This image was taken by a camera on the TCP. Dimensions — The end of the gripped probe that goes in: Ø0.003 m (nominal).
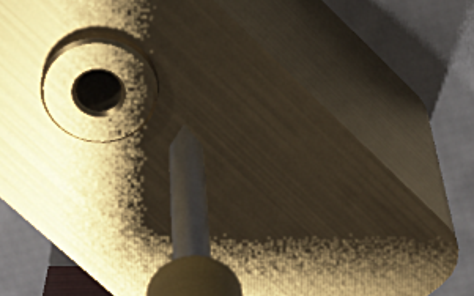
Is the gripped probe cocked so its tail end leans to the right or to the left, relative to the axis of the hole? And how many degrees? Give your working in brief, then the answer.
Leading end at (184, 127)
20 mm back along its center line: (191, 244)
If it were straight, that would be at (176, 247)
The difference has a component of 14.0 px to the right
At about 12.56 px/mm, that's 14.0 / 12.56 = 1.1 mm
Its tail end leans asin(1.1 / 20) = 3° that way, so its leading end points to the left
Final answer: 3° right

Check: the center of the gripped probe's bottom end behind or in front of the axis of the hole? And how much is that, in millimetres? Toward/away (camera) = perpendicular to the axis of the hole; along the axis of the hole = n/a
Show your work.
Leading end at (184, 127), hole at (98, 93)
Gap along the axis ≈ 10.0 mm
Pushed straight in, it lands at (188, 77)
Its miss has a component of 26.2 px toward the viewer
Scale that way ≈ 9.15 px/mm
Offset = 26.2 / 9.15 = 2.9 mm
Final answer: 2.9 mm in front

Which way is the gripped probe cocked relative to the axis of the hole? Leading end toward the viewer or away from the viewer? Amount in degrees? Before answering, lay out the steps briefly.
If it were straight, the gripped probe would be seen about 29° from end-on
It's seen about 28° from end-on
Its tail end leans 29 - 28 = 1° toward the viewer, so its leading end points away from the viewer
Final answer: 1° away
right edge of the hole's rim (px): (121, 95)
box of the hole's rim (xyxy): [75, 72, 121, 113]
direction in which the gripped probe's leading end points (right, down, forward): [-0.03, -0.40, 0.92]
